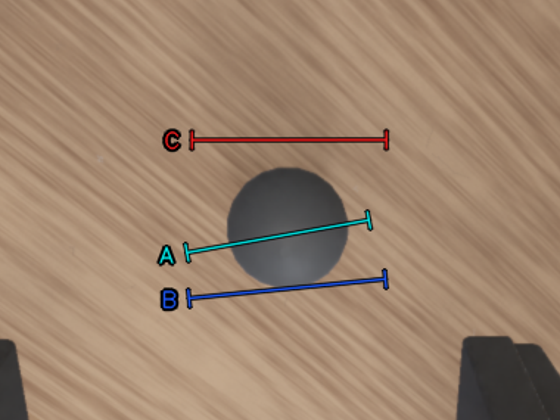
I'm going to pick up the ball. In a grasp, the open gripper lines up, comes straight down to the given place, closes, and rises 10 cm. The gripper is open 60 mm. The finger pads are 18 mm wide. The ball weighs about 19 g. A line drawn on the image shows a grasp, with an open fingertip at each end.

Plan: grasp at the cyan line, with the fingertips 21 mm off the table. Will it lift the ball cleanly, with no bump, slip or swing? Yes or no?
Yes
